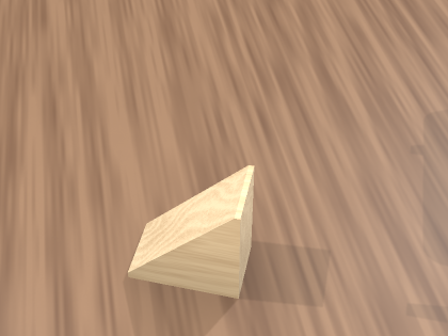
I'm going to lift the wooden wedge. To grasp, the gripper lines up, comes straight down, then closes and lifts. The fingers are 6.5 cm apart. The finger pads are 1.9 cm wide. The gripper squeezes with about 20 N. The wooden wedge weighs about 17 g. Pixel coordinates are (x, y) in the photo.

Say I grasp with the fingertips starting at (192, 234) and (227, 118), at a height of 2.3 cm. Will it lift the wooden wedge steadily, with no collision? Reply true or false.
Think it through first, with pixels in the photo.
Way in: a finger hits the wooden wedge at (213, 222).
Answer: false
